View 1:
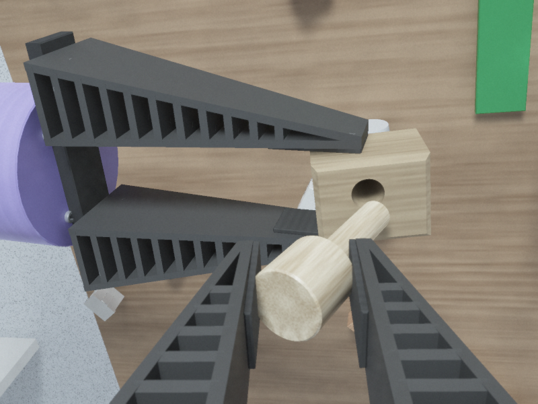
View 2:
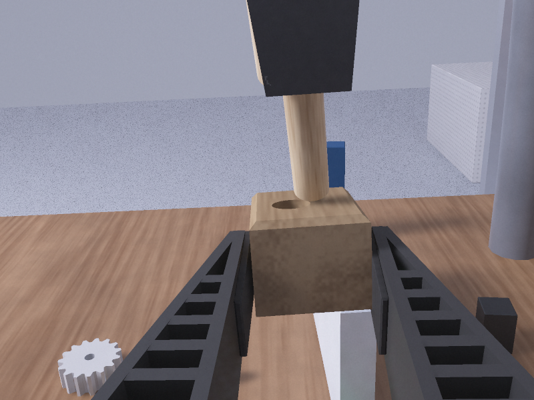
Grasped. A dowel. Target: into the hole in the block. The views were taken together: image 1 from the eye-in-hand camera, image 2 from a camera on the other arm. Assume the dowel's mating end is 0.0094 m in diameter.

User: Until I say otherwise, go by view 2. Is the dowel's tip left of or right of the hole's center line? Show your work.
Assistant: Tip at (311, 189), hole at (291, 204)
Gap along the axis ≈ 3.4 mm
Pushed straight in, it lands at (312, 201)
Its miss has a component of 21.4 px right
Scale that way ≈ 3.74 px/mm
Offset = 21.4 / 3.74 = 5.7 mm
Final answer: Right

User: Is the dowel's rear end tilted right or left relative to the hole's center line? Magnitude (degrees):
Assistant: 2° left

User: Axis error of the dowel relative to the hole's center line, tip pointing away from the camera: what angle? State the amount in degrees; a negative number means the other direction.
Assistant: 30

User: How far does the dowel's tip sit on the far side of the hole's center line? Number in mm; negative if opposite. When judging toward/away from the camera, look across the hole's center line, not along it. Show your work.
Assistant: View 2: tip at (311, 189), hole at (291, 204)
View 1: tip at (375, 215), hole at (368, 193)
Let g be the gap along the axis, d the offset away from view 2's camera, and s the offset to the right in view 2
s ≈ 5.7 mm
In view 2 it looks 3.7 mm out along the axis: 0.97 g + 0.23 d = 3.7
In view 1 it looks 0.5 mm across the axis (right is positive): 0.97 d - 0.23 s = 0.5
Solving: g = 3.4 mm, d = 1.9 mm
Final answer: 1.9
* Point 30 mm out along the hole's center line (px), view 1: (381, 243)
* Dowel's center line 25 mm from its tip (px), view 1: (339, 250)
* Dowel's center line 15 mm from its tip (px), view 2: (307, 144)
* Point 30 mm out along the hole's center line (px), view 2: (284, 89)
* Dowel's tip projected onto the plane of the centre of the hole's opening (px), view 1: (374, 209)
